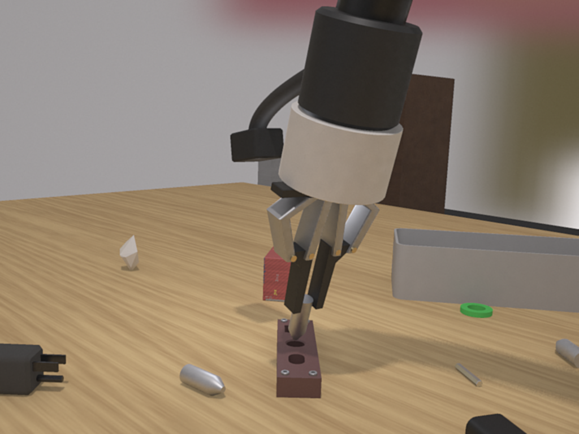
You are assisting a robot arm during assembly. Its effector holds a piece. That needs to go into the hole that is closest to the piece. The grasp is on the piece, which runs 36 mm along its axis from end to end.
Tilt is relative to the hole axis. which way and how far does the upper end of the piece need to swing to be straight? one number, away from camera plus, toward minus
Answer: +13.2°

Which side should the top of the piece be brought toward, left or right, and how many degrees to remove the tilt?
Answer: Left, 9.1°
